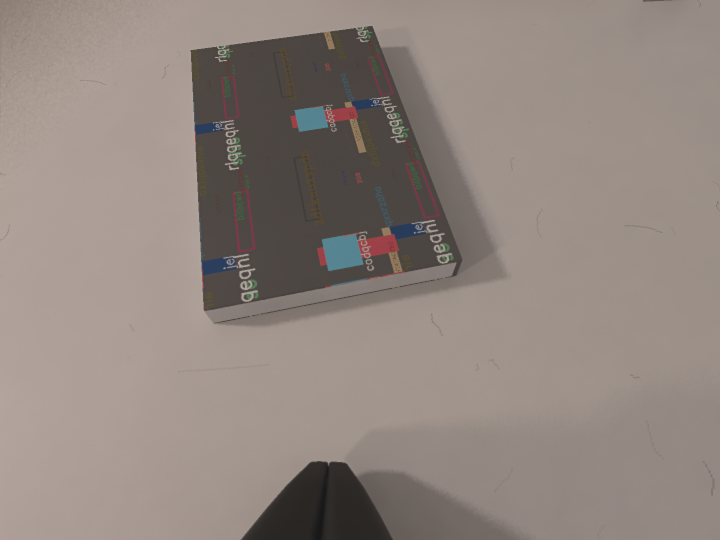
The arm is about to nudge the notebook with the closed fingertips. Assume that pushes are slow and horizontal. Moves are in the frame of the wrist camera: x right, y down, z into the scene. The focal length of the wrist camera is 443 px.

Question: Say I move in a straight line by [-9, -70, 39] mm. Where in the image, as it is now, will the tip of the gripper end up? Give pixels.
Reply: [313, 240]

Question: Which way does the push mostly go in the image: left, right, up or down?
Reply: up

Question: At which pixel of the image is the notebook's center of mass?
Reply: [306, 149]

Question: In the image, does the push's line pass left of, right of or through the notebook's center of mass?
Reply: Through it

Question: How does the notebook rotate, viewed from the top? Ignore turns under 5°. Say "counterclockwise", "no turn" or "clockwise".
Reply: no turn
